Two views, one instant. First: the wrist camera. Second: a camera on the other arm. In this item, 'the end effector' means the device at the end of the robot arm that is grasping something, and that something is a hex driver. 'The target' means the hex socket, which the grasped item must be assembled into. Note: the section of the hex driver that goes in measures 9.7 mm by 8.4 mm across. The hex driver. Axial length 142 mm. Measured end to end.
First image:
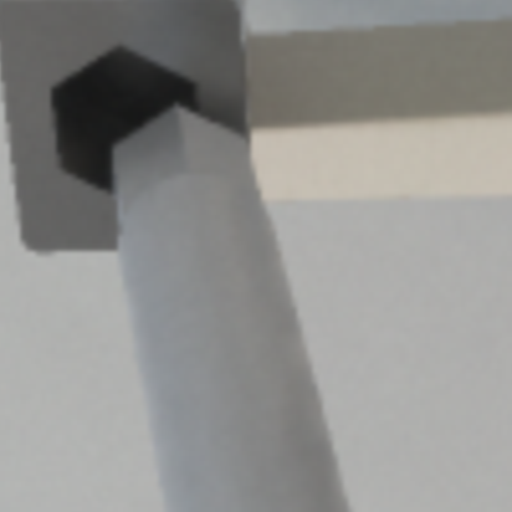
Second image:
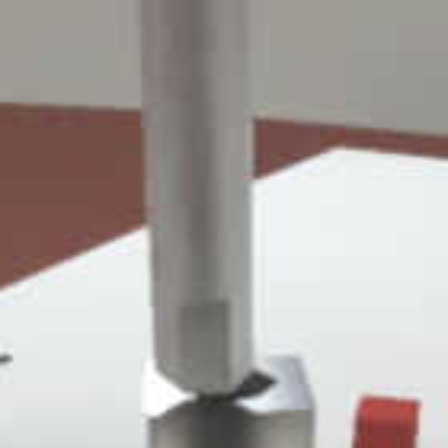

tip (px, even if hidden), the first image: (180, 175)
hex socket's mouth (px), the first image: (127, 126)
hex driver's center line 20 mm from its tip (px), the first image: (215, 329)
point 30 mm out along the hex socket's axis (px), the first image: (118, 361)
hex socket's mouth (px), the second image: (227, 382)
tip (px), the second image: (204, 377)
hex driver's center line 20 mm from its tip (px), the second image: (199, 180)
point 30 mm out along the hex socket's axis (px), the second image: (222, 83)
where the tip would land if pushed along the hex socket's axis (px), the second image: (204, 395)
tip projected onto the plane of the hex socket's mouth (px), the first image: (180, 162)
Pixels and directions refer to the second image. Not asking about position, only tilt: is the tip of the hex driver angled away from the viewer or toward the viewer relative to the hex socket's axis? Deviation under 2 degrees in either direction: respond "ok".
away
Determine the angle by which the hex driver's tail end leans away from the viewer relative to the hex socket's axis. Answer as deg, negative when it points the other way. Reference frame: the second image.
-6
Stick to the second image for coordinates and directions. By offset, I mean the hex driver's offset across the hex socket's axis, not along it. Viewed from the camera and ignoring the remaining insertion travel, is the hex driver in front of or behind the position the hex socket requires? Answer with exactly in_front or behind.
in_front
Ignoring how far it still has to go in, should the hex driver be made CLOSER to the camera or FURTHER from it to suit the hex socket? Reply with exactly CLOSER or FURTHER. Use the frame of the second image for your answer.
FURTHER
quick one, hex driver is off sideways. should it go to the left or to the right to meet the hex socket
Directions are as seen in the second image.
to the right
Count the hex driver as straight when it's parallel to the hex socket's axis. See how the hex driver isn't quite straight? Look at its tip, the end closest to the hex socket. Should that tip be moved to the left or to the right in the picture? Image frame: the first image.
Right
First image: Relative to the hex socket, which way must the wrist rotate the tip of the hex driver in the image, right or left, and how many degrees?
Right, 6 degrees
